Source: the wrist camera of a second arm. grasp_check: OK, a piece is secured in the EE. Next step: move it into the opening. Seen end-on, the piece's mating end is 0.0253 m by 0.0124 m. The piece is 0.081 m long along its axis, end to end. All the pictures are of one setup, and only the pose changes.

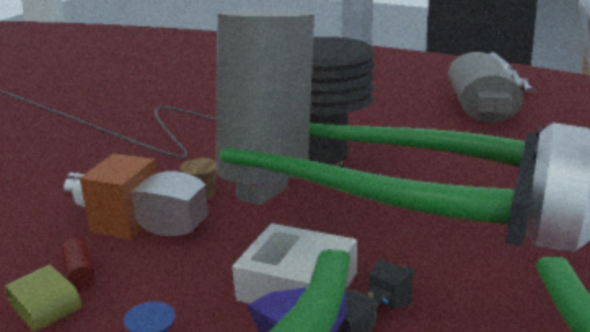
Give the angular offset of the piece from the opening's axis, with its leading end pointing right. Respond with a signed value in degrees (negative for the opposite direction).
-3.9
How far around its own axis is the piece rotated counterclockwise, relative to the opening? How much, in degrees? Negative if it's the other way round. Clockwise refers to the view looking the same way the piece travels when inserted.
-5.6
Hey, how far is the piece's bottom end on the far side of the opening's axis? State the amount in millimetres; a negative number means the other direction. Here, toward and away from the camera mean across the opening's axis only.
+13.4
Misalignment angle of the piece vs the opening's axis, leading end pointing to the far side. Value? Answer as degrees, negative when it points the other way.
-6.8
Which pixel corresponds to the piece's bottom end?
[262, 194]
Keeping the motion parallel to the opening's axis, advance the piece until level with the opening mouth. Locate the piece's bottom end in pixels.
[265, 233]
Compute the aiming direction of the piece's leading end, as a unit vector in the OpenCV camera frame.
[-0.07, 0.94, 0.34]

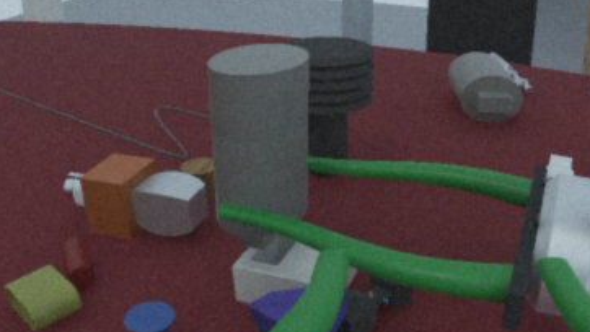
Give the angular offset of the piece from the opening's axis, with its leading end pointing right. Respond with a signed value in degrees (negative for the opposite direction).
-1.5
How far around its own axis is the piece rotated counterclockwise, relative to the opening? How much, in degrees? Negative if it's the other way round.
0.0
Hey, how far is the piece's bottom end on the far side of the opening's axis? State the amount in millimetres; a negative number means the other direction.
+3.1
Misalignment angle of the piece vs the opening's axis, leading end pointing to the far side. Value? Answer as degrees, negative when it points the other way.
+0.3
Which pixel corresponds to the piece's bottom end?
[264, 234]
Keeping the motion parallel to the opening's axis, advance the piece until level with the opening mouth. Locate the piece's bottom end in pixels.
[264, 244]
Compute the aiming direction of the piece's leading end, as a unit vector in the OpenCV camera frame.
[-0.05, 0.89, 0.46]

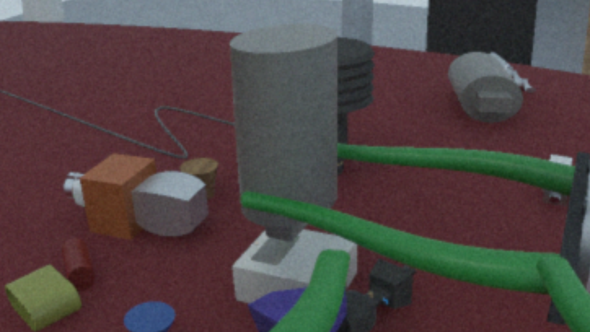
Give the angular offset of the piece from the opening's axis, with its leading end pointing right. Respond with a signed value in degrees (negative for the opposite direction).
0.0
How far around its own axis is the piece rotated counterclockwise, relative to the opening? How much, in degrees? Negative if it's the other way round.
-2.2
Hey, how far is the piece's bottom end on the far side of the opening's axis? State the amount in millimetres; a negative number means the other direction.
-9.6
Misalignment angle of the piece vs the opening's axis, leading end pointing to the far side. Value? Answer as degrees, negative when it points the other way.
0.0
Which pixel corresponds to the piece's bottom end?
[291, 225]
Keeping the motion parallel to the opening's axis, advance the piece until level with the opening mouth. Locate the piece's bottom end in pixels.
[293, 258]
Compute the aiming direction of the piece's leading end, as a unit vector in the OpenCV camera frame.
[-0.03, 0.89, 0.46]

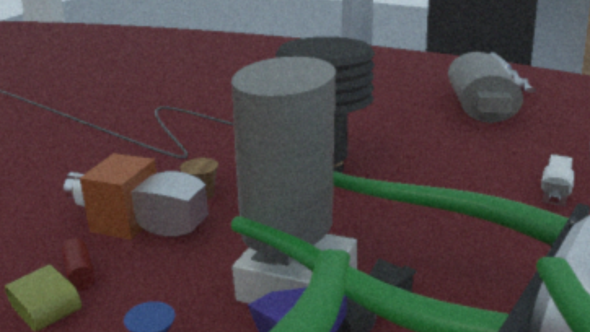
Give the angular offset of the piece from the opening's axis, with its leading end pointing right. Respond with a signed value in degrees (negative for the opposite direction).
-1.0
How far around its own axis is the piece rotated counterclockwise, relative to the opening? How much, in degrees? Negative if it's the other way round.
-1.9
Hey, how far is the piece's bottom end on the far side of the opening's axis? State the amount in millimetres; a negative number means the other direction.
-2.7
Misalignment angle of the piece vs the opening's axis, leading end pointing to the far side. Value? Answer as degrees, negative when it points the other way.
+2.3
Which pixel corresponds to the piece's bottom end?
[288, 248]
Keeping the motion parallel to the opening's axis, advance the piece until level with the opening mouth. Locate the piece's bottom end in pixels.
[288, 250]
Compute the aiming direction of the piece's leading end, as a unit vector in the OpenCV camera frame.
[-0.05, 0.87, 0.49]

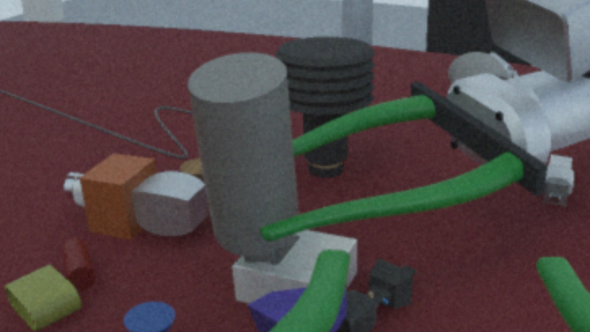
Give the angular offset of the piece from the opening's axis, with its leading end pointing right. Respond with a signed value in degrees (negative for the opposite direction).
+3.1
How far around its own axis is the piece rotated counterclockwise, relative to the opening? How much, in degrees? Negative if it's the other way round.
+24.1
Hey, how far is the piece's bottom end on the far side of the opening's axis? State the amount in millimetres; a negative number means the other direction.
-1.2
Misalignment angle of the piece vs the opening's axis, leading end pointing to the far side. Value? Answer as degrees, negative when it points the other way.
+5.8
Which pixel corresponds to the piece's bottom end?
[259, 245]
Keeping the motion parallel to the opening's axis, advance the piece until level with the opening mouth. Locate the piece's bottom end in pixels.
[260, 250]
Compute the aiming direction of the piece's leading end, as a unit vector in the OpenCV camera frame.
[0.01, 0.83, 0.56]

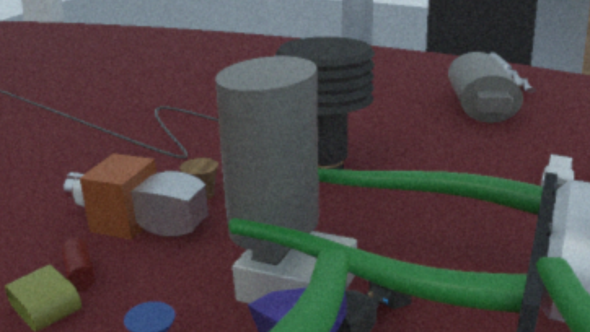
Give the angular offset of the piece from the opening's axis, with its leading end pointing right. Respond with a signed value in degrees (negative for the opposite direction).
0.0
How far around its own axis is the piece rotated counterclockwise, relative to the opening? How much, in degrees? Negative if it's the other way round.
0.0
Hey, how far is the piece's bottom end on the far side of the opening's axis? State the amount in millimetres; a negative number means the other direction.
0.0
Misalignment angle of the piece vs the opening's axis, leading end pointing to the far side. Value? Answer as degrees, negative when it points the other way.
0.0
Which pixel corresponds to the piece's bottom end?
[276, 247]
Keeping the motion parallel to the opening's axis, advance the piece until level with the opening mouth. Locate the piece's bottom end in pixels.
[276, 247]
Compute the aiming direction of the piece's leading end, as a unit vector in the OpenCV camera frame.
[-0.03, 0.89, 0.46]

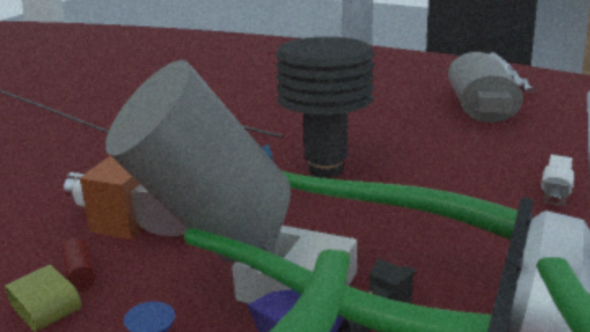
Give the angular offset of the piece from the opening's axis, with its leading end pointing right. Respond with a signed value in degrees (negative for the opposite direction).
+31.7
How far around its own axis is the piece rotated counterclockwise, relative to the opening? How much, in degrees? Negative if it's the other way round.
0.0
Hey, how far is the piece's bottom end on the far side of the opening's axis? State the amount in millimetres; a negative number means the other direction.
-4.5
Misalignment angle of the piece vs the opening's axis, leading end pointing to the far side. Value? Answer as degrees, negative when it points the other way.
+13.8
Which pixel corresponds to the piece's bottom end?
[269, 233]
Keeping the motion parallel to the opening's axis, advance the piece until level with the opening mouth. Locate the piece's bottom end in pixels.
[271, 253]
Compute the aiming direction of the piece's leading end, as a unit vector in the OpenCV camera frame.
[0.46, 0.61, 0.65]

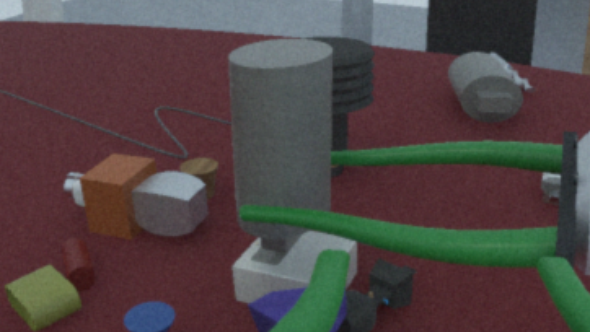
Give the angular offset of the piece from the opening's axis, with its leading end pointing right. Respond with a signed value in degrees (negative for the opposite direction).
-1.0
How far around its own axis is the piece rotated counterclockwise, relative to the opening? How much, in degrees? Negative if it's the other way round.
+1.1
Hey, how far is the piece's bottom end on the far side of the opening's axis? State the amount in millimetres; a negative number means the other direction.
-8.1
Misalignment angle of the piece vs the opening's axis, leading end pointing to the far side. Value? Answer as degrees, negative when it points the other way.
-1.0
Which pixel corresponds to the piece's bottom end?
[285, 237]
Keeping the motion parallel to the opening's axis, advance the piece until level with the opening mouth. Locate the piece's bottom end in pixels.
[286, 256]
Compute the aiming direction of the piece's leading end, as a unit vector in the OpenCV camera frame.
[-0.04, 0.89, 0.44]
